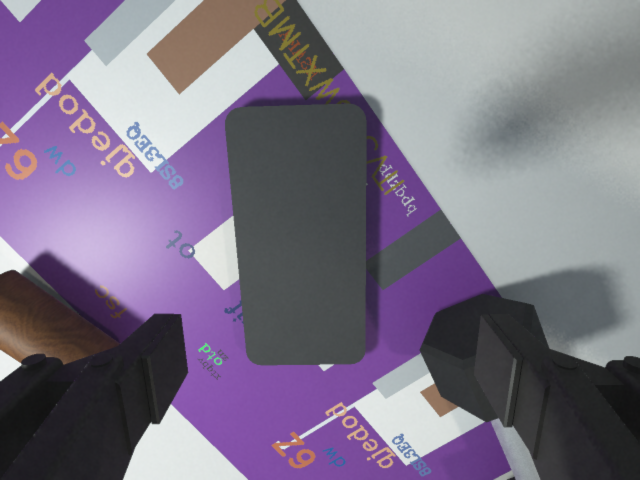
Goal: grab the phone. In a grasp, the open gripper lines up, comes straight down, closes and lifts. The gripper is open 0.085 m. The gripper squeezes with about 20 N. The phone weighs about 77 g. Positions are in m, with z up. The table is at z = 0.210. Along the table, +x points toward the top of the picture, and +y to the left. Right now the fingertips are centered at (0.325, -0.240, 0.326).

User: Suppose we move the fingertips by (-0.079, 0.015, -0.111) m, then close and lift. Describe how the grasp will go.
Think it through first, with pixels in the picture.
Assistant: Open fingertips: (235, 358) and (373, 359)
Their height above the table: 0.005 m
Way in: clear.
The fingers overlap it by 0.004 m from their tips.
Width at the pads: 0.071 m
Once gripped, the pads press on it head-on.
Weight: about 77 g
Center of mass: (301, 245), 0.070 m horizontally from the middle of where it's gripped
The pads can hold that.
Answer: It's held firmly, and lifts cleanly.

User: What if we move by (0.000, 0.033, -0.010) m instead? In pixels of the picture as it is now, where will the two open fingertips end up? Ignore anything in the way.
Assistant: (94, 325) and (359, 325)

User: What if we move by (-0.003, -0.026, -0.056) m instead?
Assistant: (290, 279) and (490, 279)

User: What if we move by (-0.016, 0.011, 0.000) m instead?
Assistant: (155, 390) and (434, 391)
